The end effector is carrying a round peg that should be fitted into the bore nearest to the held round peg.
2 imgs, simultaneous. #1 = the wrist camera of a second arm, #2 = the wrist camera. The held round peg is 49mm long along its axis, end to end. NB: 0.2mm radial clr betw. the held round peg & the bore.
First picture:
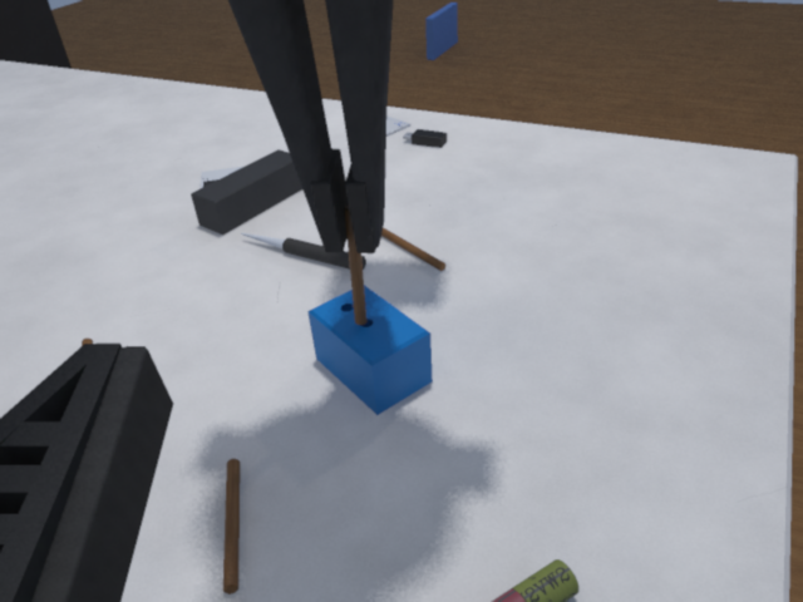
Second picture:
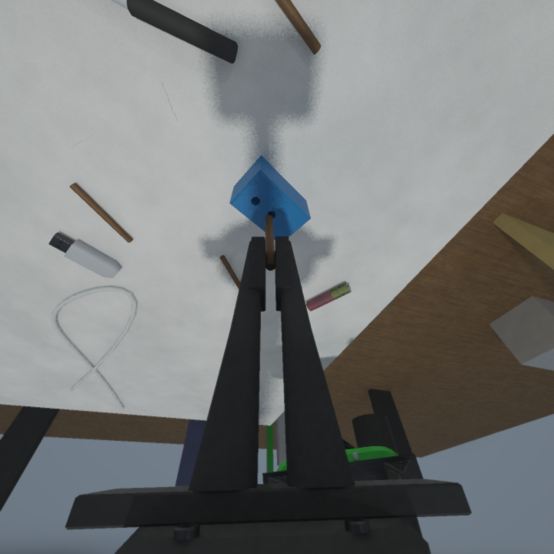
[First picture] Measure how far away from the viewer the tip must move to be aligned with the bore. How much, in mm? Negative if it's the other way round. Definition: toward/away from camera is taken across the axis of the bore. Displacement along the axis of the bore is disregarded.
1
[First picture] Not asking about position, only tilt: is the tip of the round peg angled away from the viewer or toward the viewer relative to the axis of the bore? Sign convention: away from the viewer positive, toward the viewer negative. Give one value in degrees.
-1.5
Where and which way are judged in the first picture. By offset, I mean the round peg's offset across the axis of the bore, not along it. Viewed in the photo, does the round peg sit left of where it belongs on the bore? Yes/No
Yes
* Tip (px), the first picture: [361, 322]
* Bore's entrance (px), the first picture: [366, 322]
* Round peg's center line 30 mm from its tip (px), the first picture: [355, 254]
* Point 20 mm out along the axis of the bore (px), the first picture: [361, 280]
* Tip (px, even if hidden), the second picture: [268, 217]
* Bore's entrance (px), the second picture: [271, 215]
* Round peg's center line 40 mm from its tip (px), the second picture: [270, 256]
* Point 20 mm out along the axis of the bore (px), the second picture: [271, 232]
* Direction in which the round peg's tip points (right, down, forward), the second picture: [-0.04, -0.66, 0.75]
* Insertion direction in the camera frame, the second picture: [-0.03, -0.68, 0.73]
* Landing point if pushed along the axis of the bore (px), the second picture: [268, 216]
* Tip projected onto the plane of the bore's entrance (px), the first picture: [361, 324]
